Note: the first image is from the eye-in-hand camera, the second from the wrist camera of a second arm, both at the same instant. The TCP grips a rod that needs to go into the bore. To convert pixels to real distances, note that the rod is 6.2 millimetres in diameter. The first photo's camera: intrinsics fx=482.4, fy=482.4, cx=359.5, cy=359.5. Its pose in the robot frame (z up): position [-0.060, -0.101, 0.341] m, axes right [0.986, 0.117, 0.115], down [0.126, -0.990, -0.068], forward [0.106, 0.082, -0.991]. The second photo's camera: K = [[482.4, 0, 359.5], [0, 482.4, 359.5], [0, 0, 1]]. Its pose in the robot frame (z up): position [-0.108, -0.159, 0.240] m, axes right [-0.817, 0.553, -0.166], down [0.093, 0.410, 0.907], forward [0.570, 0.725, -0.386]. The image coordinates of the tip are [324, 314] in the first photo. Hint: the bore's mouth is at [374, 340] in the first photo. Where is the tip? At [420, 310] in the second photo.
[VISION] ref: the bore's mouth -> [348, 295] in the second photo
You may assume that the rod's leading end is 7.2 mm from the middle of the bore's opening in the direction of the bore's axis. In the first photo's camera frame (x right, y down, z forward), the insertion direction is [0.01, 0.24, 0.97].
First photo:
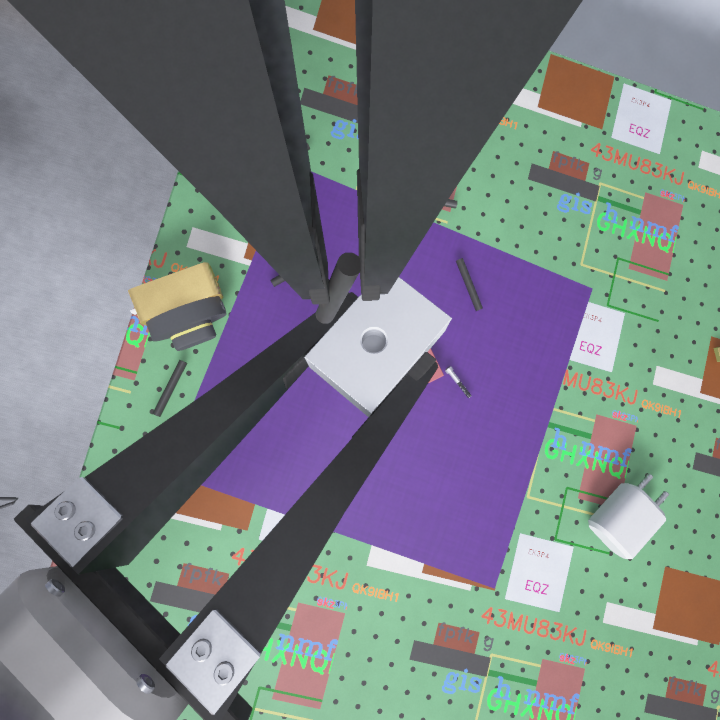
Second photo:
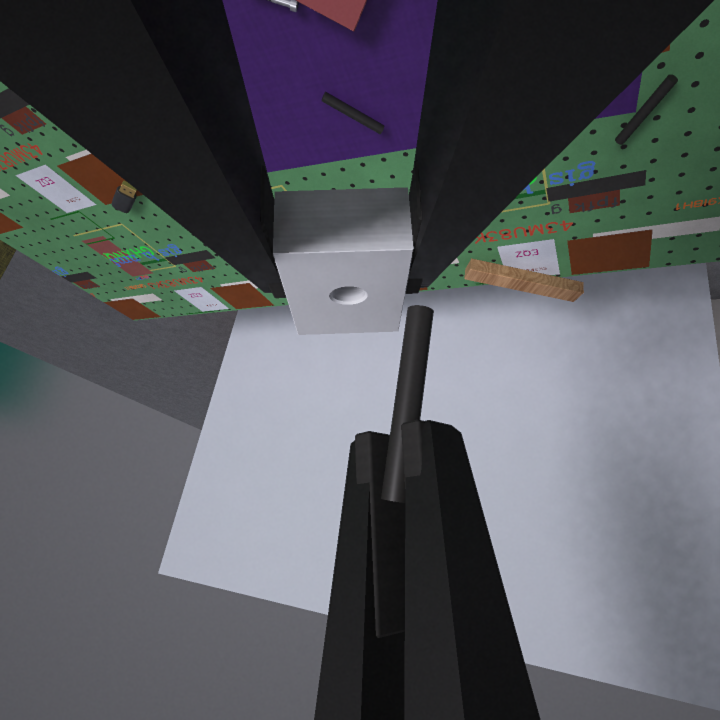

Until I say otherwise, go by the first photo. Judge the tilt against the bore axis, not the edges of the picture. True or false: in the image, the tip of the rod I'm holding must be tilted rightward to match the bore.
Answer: True
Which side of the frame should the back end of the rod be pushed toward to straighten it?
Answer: Left
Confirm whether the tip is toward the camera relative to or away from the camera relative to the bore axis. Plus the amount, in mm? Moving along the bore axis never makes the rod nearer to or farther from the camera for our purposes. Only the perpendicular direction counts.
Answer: Away, 8.2 mm
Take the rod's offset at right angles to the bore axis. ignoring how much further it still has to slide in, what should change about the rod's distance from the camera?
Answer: make it closer
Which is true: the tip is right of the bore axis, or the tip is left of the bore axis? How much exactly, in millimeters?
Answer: Left, 15.5 mm
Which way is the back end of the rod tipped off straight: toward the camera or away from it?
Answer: The back end is tipped toward the camera.
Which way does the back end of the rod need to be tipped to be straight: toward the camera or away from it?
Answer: The back end needs to be tipped away from the camera.
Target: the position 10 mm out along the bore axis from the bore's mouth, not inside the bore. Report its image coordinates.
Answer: [374, 331]
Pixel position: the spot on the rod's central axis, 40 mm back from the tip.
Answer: [347, 268]
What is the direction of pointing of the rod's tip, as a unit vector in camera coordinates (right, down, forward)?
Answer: [-0.21, 0.20, 0.96]
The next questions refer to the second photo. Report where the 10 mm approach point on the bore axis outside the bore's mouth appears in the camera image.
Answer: [349, 332]
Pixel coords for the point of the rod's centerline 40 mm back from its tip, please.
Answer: [397, 485]
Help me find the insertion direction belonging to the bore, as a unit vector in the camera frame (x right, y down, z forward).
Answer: [-0.04, -0.94, 0.35]
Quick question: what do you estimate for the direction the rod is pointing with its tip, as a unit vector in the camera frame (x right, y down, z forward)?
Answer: [0.15, -0.96, 0.23]
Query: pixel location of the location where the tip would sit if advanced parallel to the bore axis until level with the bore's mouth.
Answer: [418, 282]
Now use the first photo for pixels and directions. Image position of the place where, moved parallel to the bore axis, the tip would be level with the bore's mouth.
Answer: [326, 321]
